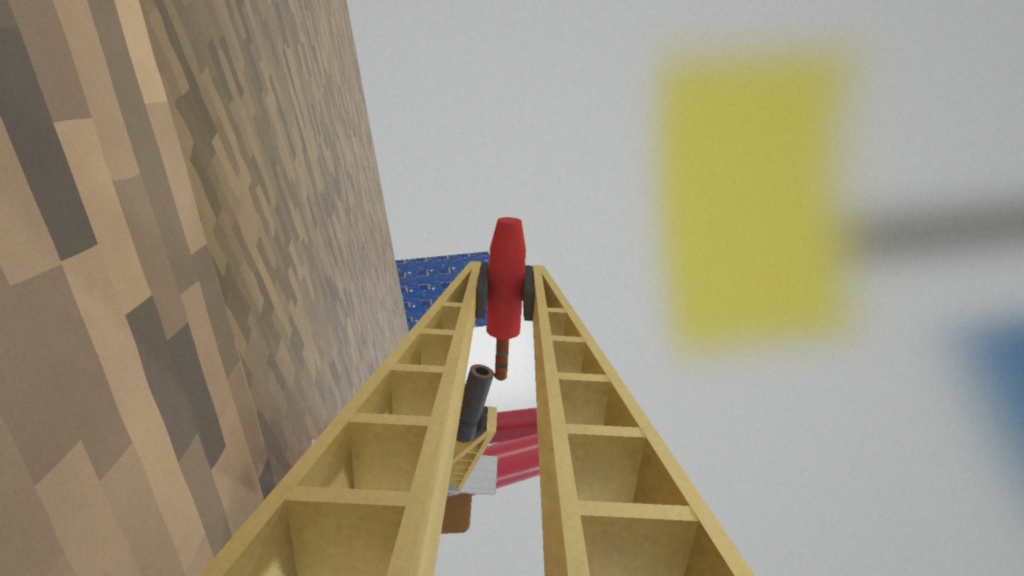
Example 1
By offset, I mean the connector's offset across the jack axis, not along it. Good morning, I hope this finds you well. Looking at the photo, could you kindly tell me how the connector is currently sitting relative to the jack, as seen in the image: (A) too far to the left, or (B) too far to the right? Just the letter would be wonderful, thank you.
B
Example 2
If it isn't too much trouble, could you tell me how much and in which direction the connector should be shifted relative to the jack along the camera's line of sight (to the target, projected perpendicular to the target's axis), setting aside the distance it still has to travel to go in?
5.3 mm away from the camera
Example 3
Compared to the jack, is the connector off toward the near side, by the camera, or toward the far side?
Toward the near side, 5.3 mm.
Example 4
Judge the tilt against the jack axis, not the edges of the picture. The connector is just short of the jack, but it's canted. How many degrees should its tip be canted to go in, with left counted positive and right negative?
+13°
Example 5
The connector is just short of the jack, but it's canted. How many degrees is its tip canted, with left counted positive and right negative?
-13°
